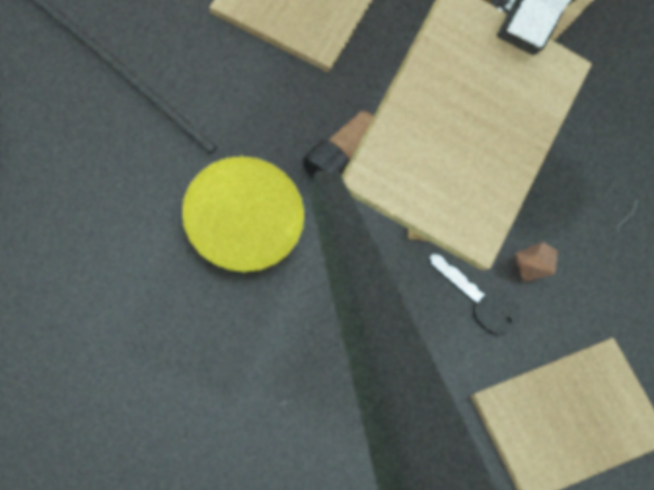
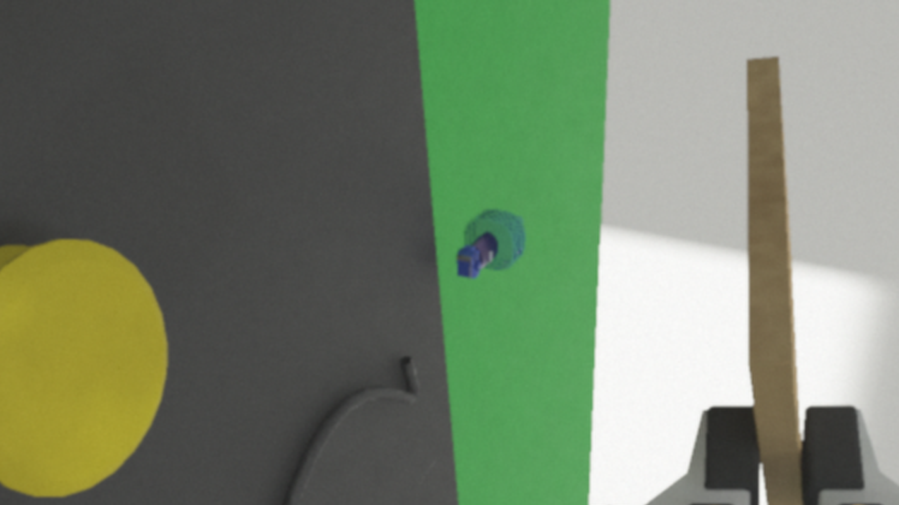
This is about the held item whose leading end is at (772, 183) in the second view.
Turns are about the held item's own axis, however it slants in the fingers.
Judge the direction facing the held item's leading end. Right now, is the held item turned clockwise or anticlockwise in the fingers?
clockwise
